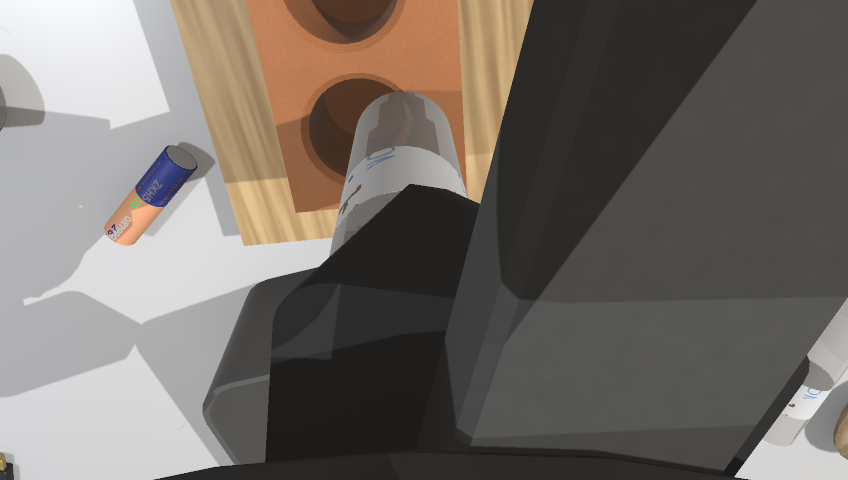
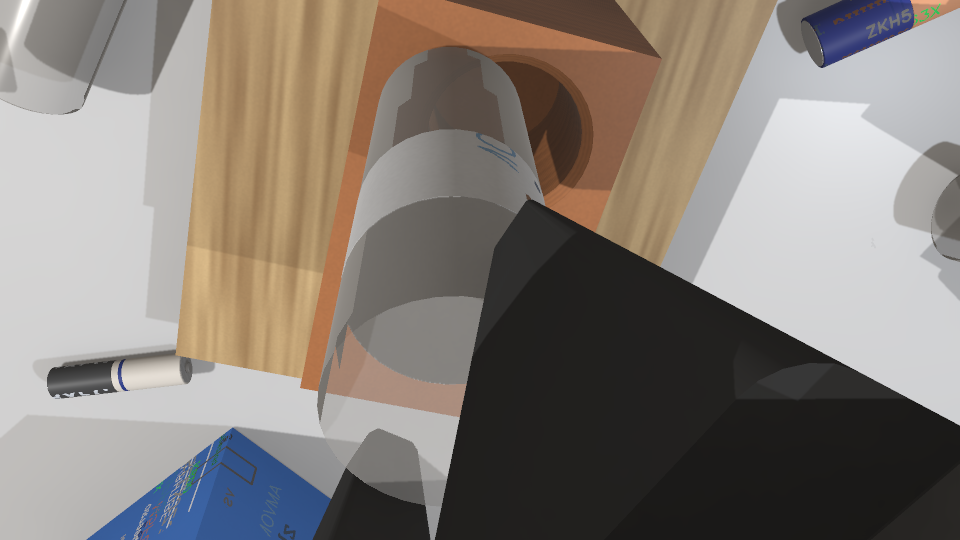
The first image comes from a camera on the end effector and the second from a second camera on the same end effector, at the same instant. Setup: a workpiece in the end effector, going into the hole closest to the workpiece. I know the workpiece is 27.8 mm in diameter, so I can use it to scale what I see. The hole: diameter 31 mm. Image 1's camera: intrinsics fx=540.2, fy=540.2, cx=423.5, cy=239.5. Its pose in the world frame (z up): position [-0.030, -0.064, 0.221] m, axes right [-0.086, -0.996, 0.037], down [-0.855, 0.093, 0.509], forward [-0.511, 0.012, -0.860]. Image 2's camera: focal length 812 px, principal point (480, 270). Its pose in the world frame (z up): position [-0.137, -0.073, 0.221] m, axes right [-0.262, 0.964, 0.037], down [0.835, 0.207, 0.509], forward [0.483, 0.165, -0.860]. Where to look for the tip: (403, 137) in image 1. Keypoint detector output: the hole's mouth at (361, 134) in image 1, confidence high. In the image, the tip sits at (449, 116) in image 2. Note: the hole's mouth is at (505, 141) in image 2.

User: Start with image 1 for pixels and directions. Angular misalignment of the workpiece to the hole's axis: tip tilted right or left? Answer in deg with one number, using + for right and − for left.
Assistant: 0

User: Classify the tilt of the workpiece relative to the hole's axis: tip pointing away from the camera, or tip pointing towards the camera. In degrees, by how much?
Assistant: 0°

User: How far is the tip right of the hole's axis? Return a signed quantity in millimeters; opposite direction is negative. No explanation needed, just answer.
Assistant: +12

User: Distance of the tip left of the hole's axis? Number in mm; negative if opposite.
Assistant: -12
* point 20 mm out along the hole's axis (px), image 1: (356, 160)
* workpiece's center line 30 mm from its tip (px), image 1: (404, 180)
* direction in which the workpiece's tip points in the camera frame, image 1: [-0.04, -0.51, 0.86]
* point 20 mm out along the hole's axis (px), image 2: (512, 184)
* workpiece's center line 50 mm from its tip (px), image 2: (451, 239)
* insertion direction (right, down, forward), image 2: [-0.04, -0.51, 0.86]
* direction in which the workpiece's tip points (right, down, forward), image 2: [-0.04, -0.51, 0.86]
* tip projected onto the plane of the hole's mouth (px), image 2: (449, 116)
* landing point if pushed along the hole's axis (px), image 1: (403, 137)

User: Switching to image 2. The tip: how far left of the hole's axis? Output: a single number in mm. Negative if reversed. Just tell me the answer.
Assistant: +10
